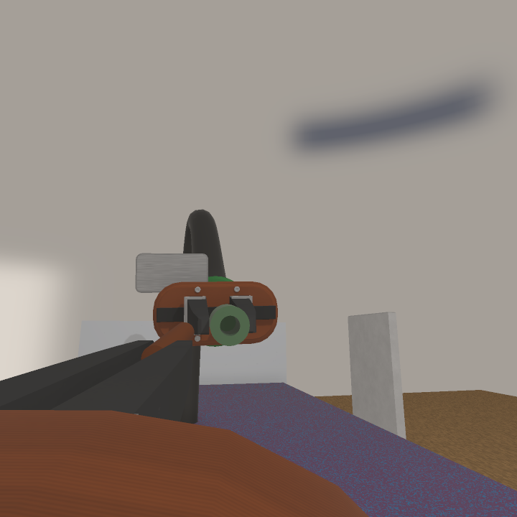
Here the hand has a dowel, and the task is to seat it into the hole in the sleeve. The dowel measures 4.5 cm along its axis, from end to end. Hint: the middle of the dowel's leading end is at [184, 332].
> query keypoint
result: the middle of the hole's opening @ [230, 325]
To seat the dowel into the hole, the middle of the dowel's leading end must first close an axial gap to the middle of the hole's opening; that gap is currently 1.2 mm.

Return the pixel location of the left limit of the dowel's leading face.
[174, 331]
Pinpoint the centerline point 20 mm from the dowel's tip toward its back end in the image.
[173, 342]
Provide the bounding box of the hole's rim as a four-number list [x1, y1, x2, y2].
[220, 315, 240, 335]
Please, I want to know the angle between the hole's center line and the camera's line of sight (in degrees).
7°
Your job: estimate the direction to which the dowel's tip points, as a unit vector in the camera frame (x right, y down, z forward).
[0.03, 0.00, 1.00]
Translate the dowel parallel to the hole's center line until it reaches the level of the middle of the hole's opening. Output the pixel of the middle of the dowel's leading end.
[184, 331]
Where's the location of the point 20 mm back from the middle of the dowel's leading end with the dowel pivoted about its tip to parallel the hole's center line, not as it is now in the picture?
[182, 337]
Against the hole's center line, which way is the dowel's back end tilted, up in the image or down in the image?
down
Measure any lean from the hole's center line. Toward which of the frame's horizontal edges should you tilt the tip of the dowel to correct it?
Toward the bottom edge
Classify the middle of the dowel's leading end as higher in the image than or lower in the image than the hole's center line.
lower
